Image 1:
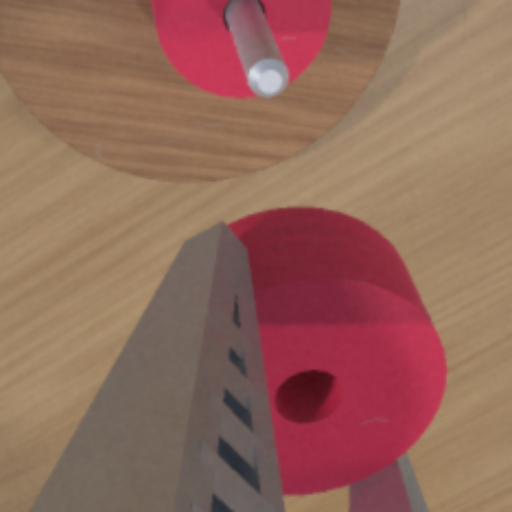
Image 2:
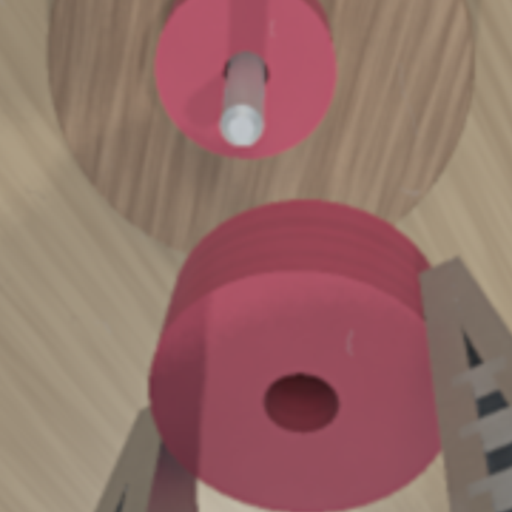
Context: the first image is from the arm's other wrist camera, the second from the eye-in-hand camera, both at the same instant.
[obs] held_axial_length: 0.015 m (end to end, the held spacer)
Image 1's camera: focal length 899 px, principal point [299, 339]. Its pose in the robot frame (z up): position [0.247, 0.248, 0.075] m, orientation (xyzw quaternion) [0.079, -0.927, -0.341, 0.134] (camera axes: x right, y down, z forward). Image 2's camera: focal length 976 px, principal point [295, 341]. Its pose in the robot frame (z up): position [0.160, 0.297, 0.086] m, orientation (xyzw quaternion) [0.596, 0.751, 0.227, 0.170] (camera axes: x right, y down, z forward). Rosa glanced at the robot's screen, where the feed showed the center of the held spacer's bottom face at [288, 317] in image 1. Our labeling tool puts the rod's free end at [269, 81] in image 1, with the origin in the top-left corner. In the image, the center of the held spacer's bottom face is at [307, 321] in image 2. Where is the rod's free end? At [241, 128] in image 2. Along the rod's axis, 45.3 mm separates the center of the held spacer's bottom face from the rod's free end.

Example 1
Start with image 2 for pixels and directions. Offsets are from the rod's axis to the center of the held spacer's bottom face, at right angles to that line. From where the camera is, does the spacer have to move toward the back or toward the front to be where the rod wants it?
front
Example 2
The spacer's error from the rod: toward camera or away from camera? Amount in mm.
Away from camera, 5 mm.
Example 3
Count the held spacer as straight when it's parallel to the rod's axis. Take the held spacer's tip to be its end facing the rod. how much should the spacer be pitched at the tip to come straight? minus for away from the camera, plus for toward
-2.0°
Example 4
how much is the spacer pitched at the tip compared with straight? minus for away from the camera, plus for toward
+2.0°
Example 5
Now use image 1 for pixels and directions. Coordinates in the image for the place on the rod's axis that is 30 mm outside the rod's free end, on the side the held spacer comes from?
[309, 185]
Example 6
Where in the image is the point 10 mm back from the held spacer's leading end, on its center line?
[301, 369]
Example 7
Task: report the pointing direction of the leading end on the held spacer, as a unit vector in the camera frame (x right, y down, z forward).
[-0.16, -0.60, 0.78]
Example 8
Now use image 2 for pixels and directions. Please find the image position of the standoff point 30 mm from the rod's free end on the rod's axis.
[233, 217]
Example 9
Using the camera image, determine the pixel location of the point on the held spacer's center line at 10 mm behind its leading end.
[303, 375]
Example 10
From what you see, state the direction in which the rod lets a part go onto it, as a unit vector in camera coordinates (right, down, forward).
[-0.02, -0.54, 0.84]
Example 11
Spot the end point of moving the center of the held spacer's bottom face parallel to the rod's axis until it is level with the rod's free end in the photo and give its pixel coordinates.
[300, 164]
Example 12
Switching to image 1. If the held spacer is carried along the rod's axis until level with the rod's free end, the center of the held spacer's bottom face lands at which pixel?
[235, 136]
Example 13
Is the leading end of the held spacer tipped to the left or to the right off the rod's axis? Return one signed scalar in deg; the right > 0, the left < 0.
0.8
